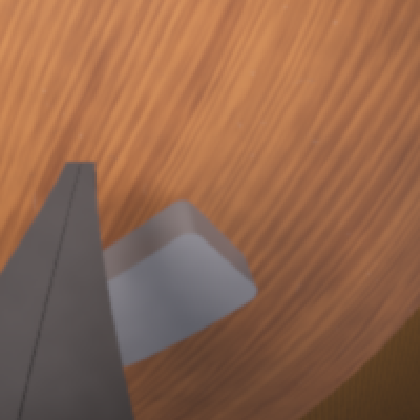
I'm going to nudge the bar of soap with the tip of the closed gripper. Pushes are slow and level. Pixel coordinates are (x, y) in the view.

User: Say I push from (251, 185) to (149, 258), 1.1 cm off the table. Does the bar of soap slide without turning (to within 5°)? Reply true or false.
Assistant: false
